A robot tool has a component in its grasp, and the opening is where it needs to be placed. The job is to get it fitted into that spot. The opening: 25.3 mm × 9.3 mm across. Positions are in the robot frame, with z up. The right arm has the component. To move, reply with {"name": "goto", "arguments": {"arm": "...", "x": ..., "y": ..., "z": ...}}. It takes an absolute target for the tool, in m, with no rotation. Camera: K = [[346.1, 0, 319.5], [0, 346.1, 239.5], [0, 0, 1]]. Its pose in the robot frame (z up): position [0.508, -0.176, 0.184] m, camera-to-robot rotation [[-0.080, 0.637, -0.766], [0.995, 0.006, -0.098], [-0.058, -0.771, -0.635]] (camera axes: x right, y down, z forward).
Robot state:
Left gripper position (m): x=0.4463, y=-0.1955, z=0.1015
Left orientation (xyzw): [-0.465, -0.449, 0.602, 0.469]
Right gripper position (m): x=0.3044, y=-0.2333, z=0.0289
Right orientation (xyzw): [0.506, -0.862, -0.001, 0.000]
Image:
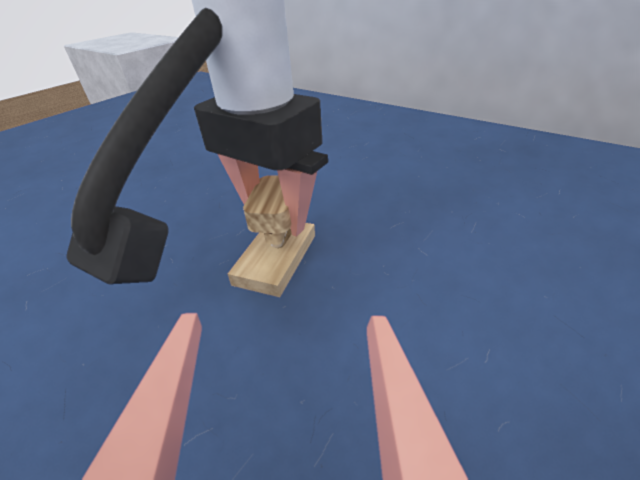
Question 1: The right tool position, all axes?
x=0.3044, y=-0.2333, z=0.0289
